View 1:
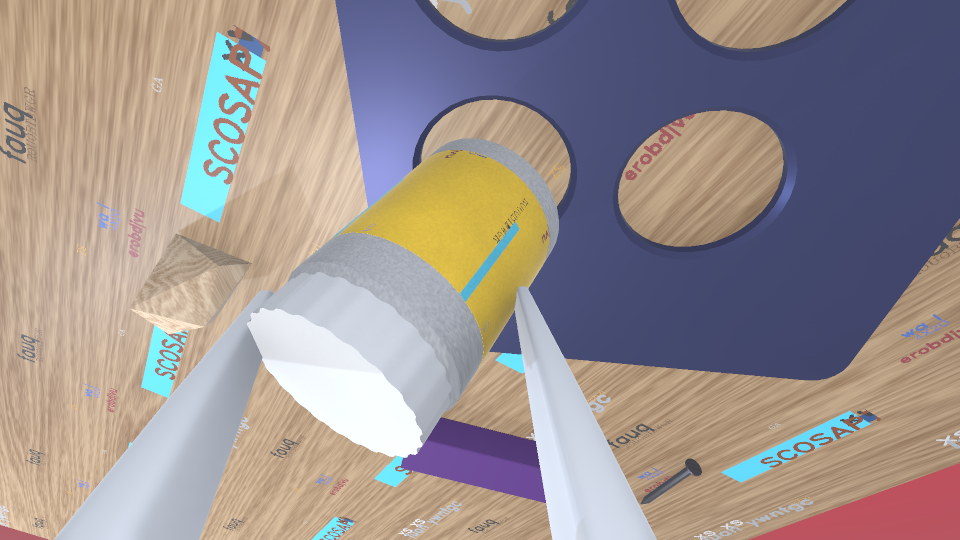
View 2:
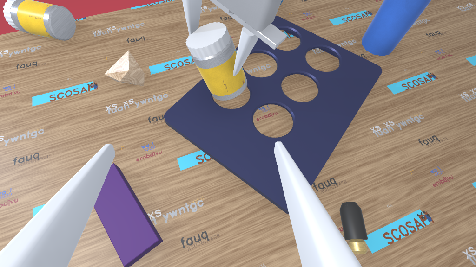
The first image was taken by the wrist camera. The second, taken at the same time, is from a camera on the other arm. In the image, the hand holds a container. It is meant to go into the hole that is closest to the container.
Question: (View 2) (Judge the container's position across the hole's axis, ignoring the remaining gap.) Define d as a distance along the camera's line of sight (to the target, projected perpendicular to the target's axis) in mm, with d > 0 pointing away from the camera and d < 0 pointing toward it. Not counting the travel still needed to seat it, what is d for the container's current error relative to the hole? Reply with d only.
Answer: -2.9
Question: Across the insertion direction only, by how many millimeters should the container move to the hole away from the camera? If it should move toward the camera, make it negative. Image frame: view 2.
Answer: +2.9 mm
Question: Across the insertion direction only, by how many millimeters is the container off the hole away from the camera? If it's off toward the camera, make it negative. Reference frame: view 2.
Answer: -2.9 mm
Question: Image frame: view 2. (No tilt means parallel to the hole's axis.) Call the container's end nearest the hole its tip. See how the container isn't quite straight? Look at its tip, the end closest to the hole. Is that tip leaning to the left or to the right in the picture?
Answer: Right
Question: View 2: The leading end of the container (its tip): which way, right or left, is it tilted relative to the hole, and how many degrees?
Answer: Right, 19.0°
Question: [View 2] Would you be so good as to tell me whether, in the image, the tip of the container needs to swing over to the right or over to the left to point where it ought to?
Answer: It needs to swing 19.0° over to the left.
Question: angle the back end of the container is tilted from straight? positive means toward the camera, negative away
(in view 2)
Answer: -10.1°
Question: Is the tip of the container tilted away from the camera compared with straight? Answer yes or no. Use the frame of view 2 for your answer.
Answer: no
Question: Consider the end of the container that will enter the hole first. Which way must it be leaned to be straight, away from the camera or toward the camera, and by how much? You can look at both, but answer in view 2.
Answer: Away from the camera, 10.1°
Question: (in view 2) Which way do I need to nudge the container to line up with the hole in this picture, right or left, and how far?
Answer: Right, 2.4 mm
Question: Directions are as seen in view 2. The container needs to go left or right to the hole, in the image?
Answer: Right
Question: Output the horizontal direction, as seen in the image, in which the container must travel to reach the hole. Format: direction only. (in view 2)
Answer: right
